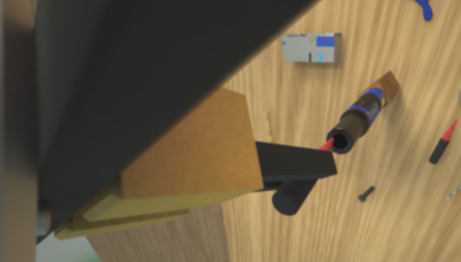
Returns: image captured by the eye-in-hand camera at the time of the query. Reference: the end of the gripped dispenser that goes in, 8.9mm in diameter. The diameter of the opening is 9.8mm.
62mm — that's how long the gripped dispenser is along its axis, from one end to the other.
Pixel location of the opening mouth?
(339, 141)
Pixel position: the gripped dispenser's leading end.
(332, 139)
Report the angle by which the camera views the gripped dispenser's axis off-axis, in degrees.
30
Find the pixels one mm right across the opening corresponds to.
1.7
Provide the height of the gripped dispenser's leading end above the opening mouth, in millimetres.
2
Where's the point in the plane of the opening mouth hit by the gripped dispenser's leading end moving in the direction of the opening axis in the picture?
(333, 137)
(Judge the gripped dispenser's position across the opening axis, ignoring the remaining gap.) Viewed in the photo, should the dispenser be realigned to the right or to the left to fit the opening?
Right
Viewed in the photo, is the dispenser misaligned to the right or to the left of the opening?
Left
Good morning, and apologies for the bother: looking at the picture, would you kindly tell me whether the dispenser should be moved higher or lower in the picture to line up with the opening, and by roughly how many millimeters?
Lower, by 2 mm
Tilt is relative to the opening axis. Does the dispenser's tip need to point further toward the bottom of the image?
Yes
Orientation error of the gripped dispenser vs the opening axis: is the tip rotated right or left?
left
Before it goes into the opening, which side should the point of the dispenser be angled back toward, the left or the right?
It should be angled back toward the right.
